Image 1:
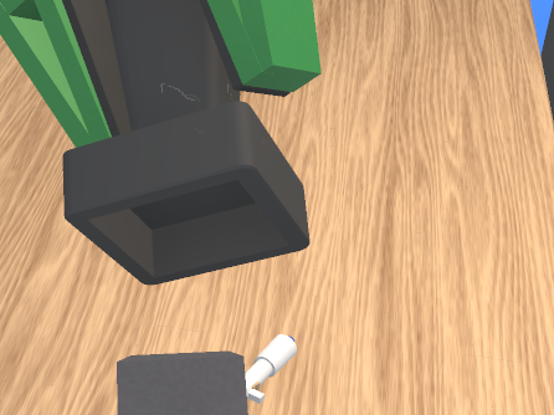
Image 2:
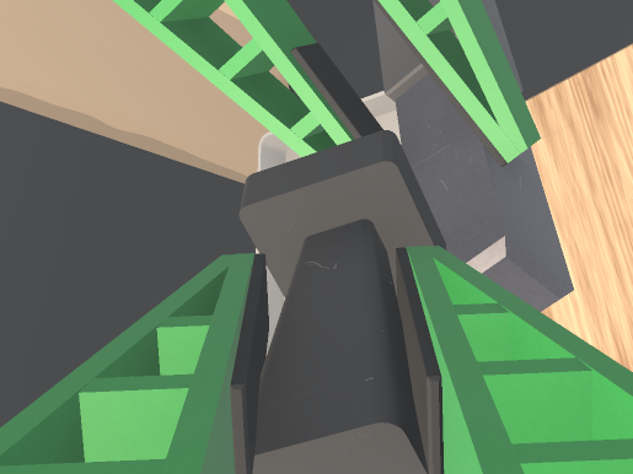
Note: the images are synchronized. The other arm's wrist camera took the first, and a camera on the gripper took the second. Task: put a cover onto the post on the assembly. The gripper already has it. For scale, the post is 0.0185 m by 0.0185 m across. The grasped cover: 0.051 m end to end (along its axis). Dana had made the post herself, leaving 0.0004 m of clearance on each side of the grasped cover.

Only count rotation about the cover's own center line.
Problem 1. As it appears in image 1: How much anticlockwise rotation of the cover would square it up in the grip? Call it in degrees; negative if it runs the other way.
21

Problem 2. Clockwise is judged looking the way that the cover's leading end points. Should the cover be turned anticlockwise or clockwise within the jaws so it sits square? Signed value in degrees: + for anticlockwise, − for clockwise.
-21

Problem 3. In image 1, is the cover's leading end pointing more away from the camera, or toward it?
Toward

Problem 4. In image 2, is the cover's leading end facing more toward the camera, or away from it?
Away
